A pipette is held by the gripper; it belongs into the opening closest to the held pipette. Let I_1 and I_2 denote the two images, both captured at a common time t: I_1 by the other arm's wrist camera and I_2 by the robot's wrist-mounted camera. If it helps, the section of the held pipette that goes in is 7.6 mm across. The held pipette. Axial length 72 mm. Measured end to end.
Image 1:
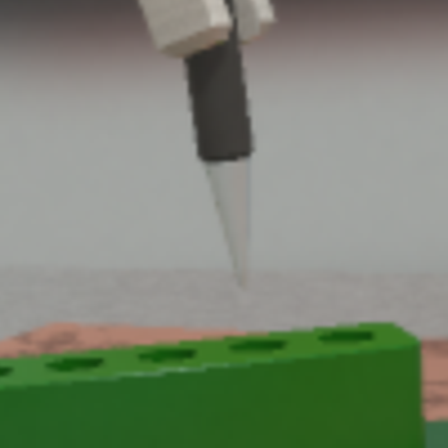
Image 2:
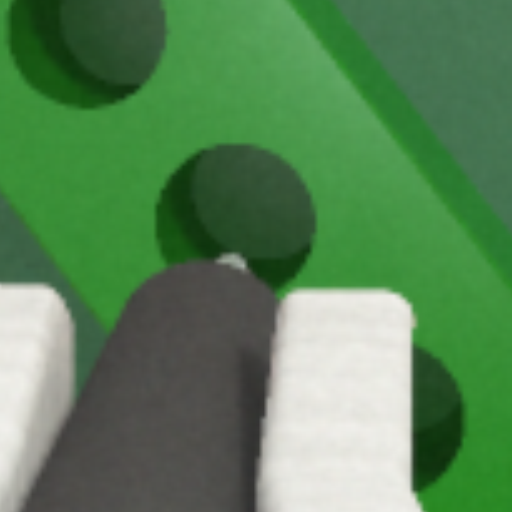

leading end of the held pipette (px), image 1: x=244, y=289
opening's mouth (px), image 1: x=258, y=346
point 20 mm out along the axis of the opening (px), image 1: x=250, y=223
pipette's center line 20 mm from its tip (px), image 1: x=227, y=165
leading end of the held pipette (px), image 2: x=231, y=267
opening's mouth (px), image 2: x=235, y=223
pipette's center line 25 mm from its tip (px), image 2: x=198, y=364
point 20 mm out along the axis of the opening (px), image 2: x=199, y=266
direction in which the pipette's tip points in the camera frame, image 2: [0.00, -0.04, 1.00]
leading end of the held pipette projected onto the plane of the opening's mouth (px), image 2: x=246, y=247
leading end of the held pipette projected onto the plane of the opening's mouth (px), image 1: x=248, y=346
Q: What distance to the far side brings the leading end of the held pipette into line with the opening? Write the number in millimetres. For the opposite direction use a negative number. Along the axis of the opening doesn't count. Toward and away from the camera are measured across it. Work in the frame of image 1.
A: 0.0
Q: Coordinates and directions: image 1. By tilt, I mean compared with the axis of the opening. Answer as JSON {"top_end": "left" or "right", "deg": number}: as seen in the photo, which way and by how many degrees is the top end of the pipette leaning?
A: {"top_end": "left", "deg": 4}
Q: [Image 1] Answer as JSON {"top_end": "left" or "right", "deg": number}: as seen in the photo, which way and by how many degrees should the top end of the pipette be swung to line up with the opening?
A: {"top_end": "right", "deg": 4}
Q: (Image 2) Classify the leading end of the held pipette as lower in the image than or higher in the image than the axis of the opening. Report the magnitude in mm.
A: lower, 1.4 mm
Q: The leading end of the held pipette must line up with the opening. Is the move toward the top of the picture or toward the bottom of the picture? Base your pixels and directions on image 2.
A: up
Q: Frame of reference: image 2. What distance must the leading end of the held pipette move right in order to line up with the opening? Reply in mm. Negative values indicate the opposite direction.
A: -0.7
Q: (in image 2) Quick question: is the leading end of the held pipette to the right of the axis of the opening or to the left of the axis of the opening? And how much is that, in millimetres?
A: right, 0.7 mm
